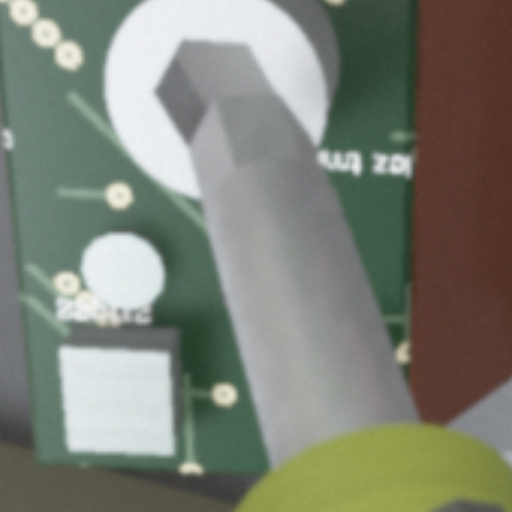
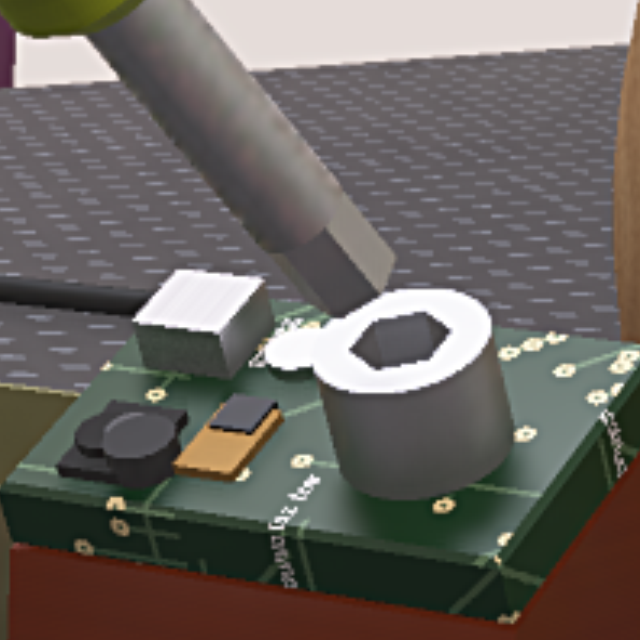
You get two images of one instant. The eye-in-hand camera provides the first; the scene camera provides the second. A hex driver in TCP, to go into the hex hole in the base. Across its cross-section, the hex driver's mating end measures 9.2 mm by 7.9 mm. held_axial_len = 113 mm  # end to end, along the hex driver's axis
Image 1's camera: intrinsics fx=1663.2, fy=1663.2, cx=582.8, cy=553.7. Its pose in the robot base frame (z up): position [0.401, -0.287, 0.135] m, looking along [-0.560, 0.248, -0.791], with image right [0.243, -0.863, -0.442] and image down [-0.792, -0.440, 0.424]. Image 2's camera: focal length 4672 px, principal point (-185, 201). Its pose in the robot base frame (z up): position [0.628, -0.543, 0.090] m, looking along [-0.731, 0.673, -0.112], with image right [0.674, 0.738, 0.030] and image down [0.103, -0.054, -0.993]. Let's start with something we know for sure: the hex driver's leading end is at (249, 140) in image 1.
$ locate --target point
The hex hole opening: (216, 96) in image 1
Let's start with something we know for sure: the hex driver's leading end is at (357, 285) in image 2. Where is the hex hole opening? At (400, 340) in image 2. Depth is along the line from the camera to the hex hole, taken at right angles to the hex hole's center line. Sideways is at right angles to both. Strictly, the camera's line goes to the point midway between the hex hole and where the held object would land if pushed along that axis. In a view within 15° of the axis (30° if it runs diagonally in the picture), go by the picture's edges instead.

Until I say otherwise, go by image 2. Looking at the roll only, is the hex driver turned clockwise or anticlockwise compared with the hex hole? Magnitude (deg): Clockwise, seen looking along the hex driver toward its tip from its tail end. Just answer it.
3° anticlockwise
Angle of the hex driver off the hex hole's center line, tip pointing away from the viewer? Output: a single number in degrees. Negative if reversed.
5
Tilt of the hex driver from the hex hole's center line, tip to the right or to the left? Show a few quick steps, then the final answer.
Tip at (357, 285)
30 mm back along its center line: (177, 65)
If it were straight, that would be at (286, 1)
The difference has a component of 121.0 px to the left
At about 11.44 px/mm, that's 121.0 / 11.44 = 10.6 mm
Its tail end leans asin(10.6 / 30) = 21° that way, so its tip points to the right
Answer: right
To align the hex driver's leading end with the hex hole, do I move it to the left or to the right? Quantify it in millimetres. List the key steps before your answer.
Tip at (357, 285), hex hole at (400, 340)
Gap along the axis ≈ 8.4 mm
Pushed straight in, it lands at (376, 361)
Its miss has a component of 28.6 px to the left
Scale that way ≈ 10.94 px/mm
Offset = 28.6 / 10.94 = 2.6 mm
Answer: 2.6 mm right
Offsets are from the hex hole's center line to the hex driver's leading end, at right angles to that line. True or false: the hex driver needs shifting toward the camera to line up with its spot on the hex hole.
False
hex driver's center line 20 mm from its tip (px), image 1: (300, 300)
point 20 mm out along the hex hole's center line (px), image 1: (173, 177)
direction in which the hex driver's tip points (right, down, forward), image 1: [-0.30, -0.69, 0.66]
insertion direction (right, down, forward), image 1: [-0.05, -0.51, 0.86]
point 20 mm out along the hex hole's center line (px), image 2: (355, 157)
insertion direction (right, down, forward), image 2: [0.26, 0.83, 0.48]
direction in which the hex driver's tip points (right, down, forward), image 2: [0.58, 0.65, 0.49]
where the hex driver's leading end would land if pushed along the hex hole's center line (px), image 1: (263, 108)
